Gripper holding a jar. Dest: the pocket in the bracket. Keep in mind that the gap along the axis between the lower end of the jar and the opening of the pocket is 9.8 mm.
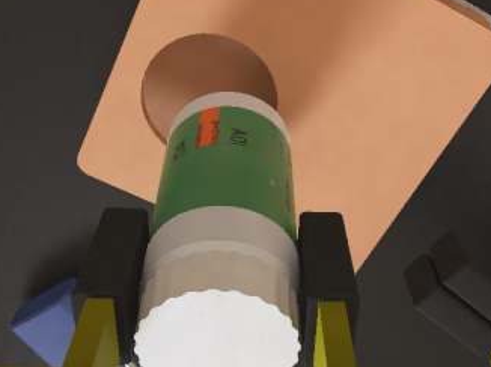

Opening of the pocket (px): (209, 101)
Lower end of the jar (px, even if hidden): (229, 142)
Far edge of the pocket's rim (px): (196, 160)
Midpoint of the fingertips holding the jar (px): (224, 243)
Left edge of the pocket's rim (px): (141, 84)
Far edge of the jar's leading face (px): (218, 185)
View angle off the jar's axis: 32°
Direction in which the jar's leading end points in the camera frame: [-0.03, -0.62, 0.78]
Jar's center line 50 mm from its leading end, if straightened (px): (213, 227)
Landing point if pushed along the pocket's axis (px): (232, 130)
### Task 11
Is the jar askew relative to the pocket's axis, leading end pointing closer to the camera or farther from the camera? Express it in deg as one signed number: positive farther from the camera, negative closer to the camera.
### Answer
-7
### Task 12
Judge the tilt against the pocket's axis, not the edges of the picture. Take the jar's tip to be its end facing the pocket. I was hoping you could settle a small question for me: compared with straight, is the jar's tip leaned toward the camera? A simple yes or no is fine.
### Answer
Yes
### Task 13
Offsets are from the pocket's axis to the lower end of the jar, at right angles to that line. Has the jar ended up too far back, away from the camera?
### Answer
Yes
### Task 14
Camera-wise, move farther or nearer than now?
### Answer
Nearer
